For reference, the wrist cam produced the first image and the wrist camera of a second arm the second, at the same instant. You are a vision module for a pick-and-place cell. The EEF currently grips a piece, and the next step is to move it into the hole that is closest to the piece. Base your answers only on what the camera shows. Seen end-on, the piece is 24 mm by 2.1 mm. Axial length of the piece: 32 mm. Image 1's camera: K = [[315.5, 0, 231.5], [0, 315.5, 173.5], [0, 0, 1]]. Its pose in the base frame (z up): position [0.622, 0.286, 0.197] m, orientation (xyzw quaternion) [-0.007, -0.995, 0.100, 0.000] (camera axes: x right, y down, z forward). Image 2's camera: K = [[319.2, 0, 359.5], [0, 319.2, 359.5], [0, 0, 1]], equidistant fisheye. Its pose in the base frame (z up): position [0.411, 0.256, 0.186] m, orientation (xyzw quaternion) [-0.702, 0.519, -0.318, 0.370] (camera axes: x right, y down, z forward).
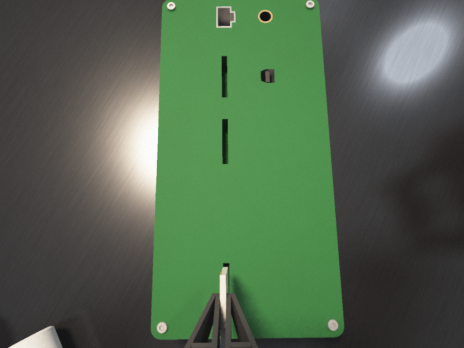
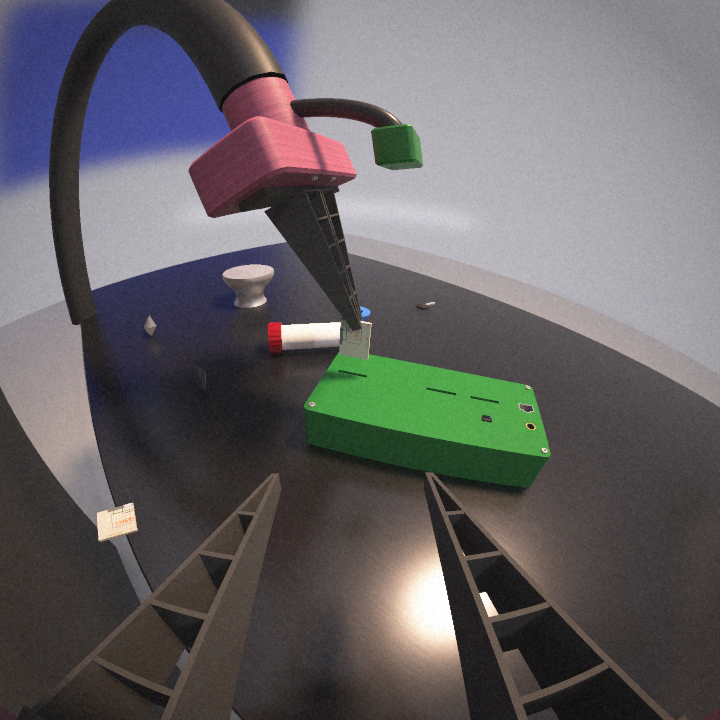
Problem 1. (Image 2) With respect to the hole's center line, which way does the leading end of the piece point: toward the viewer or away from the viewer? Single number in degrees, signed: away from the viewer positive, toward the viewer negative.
0

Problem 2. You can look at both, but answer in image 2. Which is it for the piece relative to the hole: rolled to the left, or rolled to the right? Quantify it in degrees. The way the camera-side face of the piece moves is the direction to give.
0 degrees
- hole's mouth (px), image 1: (226, 289)
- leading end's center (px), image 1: (225, 295)
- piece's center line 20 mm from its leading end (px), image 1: (224, 305)
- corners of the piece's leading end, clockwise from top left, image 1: (223, 266), (227, 266), (228, 325), (223, 325)
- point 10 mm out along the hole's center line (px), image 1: (226, 293)
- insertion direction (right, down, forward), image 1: [0.00, 0.20, 0.98]
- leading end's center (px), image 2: (353, 356)
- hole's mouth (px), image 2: (352, 373)
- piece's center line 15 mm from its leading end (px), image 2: (354, 340)
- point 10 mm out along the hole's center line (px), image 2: (353, 363)
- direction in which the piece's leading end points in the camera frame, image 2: [-0.06, 0.85, 0.52]
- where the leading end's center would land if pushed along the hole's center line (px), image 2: (352, 373)
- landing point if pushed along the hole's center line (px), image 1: (226, 289)
